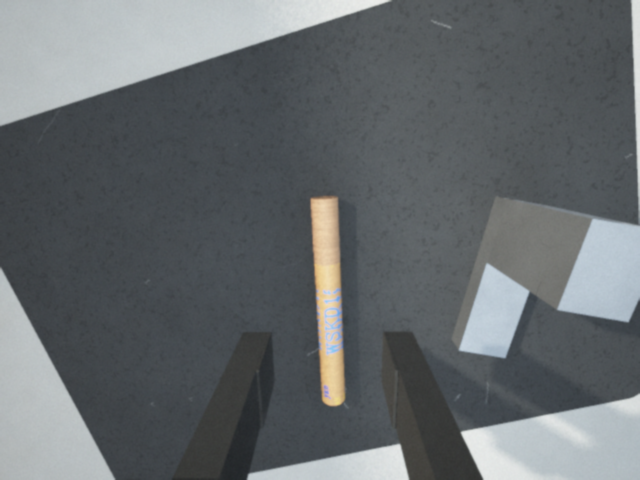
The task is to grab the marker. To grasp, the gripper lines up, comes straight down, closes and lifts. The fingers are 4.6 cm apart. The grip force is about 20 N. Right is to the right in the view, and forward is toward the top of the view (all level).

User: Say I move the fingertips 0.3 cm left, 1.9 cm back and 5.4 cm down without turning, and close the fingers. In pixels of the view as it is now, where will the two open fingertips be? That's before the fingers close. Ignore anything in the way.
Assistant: [284, 331] and [360, 331]

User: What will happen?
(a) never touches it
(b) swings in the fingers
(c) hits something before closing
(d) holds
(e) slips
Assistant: a

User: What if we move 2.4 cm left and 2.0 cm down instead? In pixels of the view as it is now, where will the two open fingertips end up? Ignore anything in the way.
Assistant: [231, 331] and [325, 330]

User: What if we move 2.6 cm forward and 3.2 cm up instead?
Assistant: [253, 343] and [402, 343]

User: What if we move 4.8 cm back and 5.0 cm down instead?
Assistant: [289, 375] and [364, 375]

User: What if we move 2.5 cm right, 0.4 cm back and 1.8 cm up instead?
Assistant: [333, 395] and [458, 395]

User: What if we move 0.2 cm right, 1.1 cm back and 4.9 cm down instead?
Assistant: [291, 323] and [371, 323]

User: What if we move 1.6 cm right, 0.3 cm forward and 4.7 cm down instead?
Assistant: [315, 302] and [398, 301]

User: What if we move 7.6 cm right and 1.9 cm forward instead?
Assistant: [457, 317] and [573, 317]

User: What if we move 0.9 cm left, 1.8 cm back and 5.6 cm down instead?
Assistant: [274, 327] and [350, 327]
